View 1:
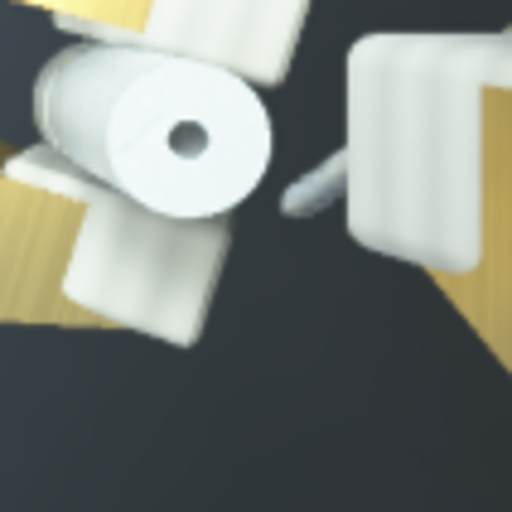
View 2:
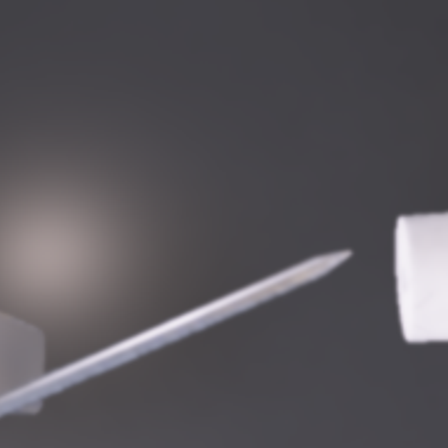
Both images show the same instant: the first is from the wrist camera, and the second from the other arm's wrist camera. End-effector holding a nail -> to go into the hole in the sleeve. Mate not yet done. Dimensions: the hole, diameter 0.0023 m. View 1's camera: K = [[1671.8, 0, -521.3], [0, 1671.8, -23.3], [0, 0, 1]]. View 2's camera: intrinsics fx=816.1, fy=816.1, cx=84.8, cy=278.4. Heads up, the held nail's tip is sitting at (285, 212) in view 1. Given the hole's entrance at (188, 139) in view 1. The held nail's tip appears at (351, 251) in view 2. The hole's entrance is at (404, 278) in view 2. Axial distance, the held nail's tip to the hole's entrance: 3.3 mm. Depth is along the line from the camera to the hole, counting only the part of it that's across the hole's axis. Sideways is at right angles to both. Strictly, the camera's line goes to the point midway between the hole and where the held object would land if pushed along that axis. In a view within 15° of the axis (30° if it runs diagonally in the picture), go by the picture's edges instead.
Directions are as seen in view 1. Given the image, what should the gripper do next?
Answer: Swing the nail's back end 20° down in the image and 9° farther from the camera, pivoting on its tip. Shift the nail 2 mm up in the image and 5 mm closer to the camera. Then push it straight in.
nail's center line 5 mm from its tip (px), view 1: (315, 191)
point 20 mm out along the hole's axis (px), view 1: (313, 190)
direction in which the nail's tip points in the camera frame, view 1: [0.13, 0.35, 0.93]
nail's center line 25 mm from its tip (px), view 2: (69, 375)
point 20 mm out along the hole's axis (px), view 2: (134, 293)
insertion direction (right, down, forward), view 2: [0.96, -0.06, -0.27]
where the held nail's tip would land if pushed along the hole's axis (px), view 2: (395, 248)
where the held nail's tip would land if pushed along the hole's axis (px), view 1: (265, 203)
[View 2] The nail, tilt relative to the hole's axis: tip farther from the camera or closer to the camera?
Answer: farther
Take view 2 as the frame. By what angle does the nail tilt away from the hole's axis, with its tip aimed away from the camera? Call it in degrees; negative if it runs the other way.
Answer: +6
